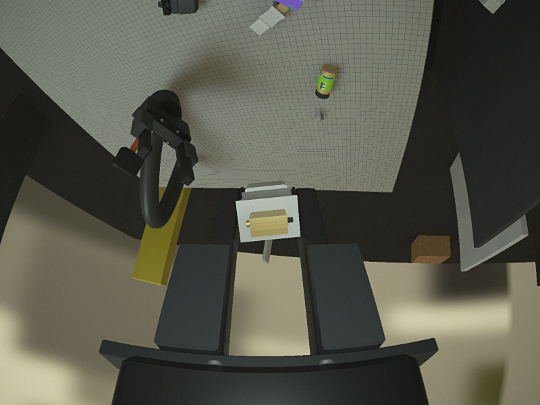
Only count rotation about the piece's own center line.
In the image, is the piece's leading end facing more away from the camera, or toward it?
Away

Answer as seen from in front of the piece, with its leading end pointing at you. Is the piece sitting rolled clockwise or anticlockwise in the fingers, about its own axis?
Clockwise

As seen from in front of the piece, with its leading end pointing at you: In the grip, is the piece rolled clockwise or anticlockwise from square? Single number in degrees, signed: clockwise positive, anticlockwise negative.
5.8
